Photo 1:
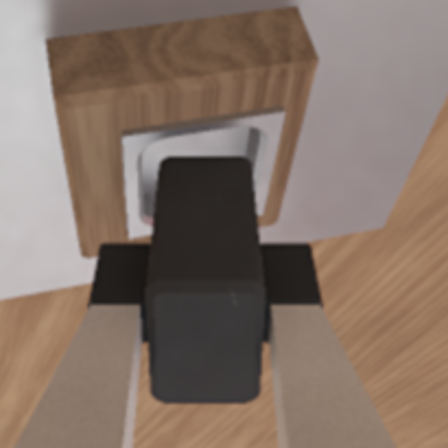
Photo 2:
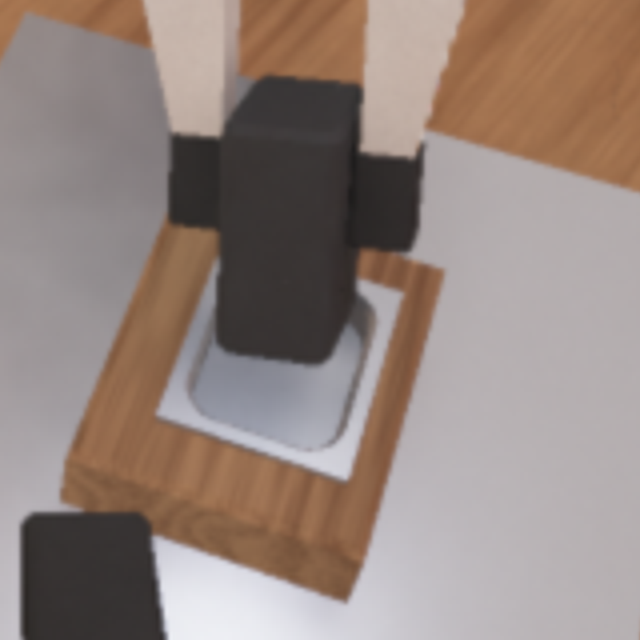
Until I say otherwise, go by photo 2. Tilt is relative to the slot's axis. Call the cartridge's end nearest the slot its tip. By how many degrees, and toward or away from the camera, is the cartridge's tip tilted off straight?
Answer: 26 degrees, toward the camera.
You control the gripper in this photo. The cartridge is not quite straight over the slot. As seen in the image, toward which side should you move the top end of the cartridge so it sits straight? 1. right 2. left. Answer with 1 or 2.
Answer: 1
